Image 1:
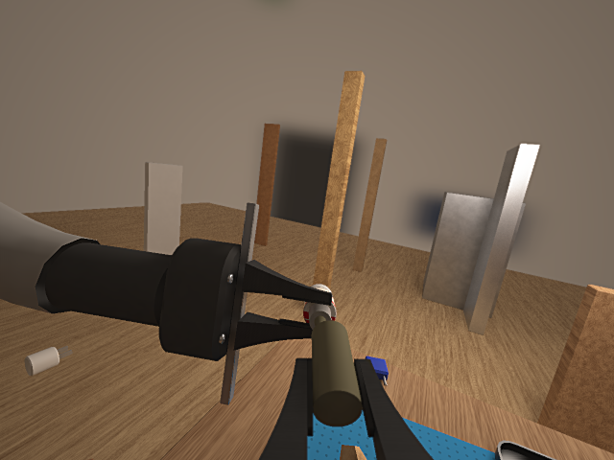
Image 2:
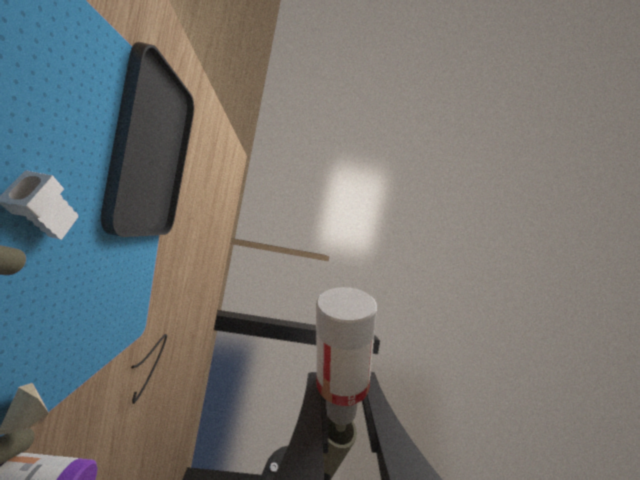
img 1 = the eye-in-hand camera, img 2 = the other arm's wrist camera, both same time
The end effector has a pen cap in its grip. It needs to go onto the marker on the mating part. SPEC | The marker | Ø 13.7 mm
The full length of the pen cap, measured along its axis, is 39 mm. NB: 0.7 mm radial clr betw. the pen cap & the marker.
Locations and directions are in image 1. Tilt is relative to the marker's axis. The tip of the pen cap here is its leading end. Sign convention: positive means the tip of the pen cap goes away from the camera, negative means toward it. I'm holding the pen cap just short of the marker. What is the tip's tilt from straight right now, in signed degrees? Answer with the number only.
-19

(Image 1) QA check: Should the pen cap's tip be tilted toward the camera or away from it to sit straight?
The tip should be tilted 19° away from the camera.

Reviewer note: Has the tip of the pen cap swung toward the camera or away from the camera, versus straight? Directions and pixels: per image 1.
The tip has swung 19° toward the camera.

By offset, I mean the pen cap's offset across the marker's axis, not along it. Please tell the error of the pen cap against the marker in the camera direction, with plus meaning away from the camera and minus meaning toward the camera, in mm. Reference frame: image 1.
+1.5 mm

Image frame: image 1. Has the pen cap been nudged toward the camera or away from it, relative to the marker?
Away from it

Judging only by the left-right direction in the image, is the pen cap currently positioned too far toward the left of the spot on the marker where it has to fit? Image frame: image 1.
No

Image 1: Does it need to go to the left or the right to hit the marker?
left
